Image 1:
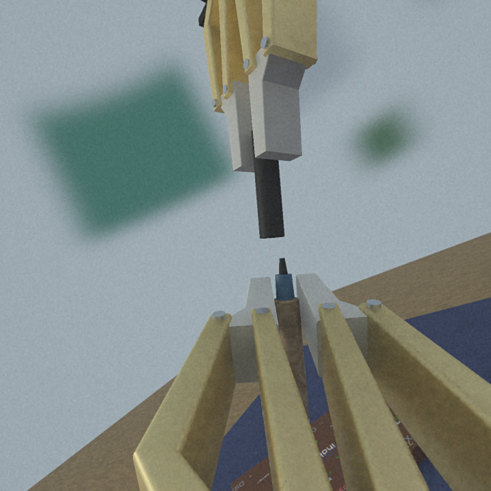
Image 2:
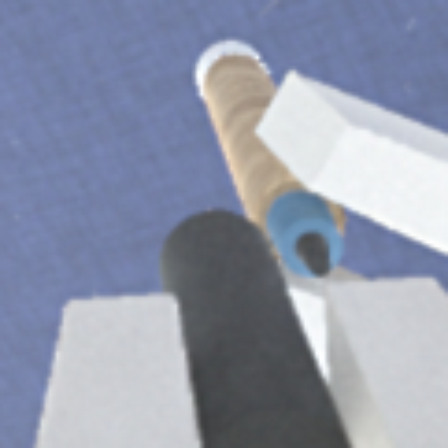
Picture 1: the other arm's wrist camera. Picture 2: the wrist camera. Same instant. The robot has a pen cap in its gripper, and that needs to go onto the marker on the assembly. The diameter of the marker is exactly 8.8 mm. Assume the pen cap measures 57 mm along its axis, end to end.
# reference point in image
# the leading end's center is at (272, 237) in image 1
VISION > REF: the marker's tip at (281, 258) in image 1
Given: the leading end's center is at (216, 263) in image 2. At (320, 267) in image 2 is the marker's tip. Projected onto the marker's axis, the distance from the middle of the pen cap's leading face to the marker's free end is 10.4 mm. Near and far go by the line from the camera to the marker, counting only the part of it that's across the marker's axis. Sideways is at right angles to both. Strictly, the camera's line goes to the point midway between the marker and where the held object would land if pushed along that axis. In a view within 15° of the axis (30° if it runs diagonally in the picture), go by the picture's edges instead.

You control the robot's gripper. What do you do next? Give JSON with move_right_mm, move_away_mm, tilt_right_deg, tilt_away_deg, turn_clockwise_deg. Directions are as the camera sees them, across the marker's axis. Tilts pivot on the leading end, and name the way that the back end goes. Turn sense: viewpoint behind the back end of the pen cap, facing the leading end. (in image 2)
{"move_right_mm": 11.4, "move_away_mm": 8.4, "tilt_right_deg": 0, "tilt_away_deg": 0, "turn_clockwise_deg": 0}
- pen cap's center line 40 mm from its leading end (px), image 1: (266, 162)
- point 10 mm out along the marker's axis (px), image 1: (280, 237)
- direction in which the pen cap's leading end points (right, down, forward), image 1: [0.08, 1.00, -0.02]
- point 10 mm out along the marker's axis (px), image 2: (333, 294)
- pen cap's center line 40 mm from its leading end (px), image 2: (255, 403)
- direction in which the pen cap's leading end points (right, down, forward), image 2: [0.03, -0.21, 0.98]
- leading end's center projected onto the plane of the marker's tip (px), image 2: (208, 236)
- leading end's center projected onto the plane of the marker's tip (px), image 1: (273, 257)
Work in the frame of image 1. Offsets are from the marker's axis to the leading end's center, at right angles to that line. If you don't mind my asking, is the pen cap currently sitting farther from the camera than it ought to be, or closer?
farther
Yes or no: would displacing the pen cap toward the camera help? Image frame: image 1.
Yes
